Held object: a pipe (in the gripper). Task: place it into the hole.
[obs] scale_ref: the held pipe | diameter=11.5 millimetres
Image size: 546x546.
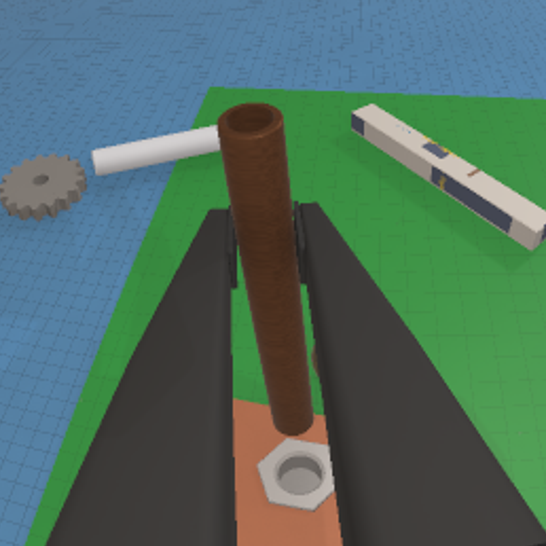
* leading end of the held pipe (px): (293, 418)
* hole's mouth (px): (299, 472)
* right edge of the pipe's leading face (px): (313, 417)
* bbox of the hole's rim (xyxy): [277, 454, 321, 491]
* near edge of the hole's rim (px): (300, 491)
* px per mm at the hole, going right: 3.0
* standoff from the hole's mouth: 45.1 mm
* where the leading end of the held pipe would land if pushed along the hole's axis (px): (295, 480)
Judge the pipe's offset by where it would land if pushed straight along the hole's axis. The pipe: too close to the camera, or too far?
Too close
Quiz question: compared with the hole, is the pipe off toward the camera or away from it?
Toward it
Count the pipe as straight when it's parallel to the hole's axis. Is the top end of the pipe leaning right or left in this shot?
Left.
